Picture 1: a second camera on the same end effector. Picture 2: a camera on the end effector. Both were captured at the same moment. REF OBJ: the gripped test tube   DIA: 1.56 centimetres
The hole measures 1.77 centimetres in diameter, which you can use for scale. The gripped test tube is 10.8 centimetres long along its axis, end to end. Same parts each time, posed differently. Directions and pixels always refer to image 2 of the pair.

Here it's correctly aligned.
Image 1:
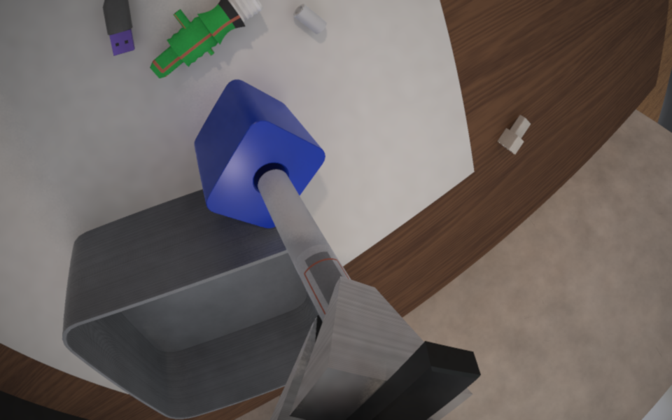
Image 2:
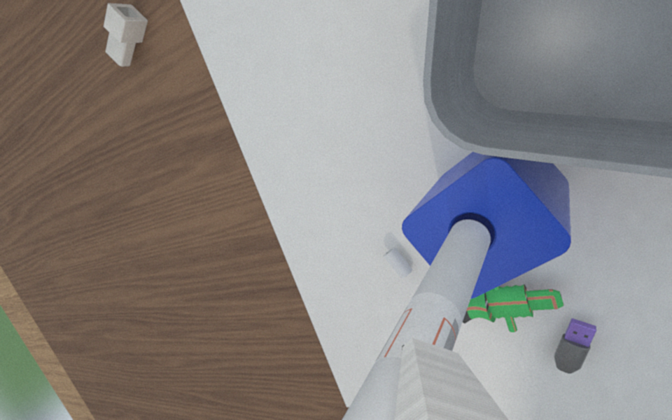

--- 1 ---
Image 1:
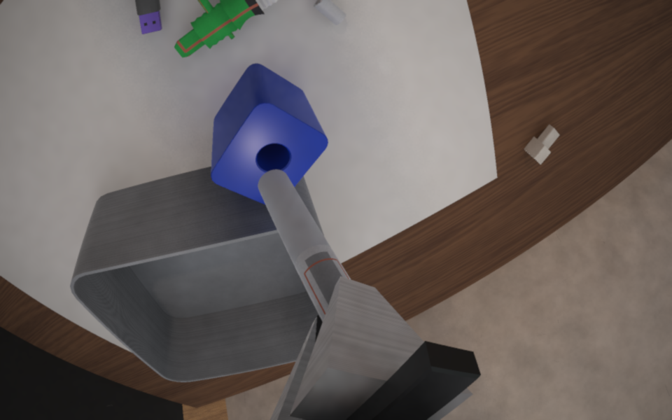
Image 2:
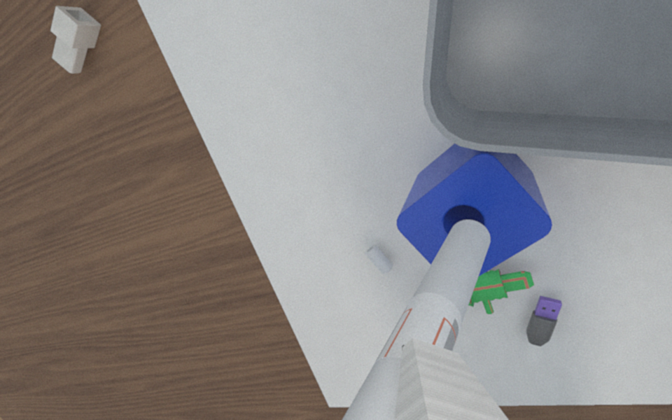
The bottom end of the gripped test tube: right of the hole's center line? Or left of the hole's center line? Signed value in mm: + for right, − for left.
3.1

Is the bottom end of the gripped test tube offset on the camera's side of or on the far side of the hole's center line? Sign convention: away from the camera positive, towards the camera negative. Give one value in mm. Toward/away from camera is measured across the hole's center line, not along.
-2.2

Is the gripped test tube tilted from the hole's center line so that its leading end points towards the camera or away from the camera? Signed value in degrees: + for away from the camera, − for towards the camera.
0

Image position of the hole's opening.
(463, 224)

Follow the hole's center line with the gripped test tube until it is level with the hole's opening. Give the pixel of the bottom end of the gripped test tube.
(471, 220)

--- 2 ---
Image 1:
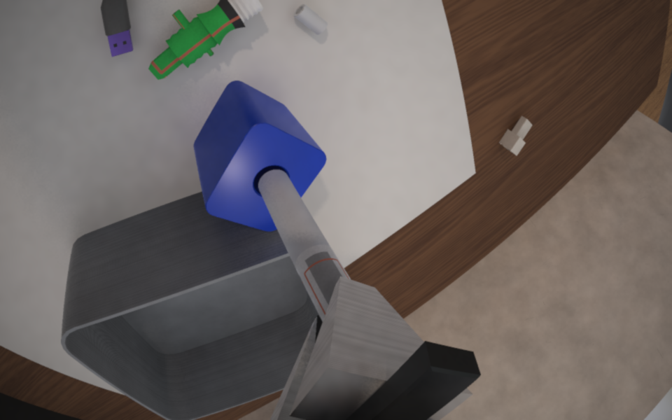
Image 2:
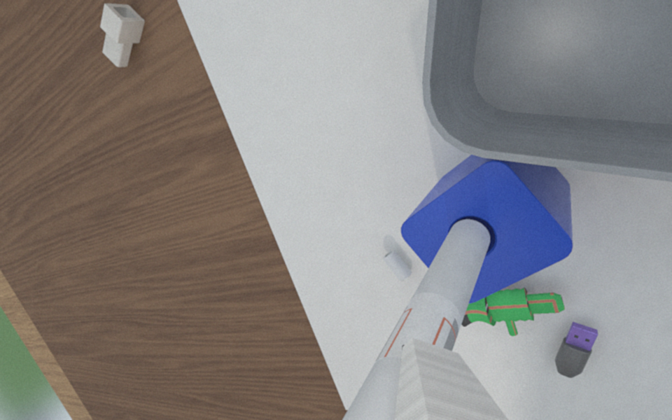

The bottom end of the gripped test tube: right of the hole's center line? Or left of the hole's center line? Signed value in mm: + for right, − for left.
-0.8

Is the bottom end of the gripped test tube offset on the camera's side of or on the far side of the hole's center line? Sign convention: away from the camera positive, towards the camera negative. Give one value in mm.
-0.2

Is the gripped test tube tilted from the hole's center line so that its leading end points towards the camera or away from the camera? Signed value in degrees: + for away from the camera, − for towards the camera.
0

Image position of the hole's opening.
(471, 237)

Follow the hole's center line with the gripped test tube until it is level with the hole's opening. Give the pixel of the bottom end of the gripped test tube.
(469, 236)
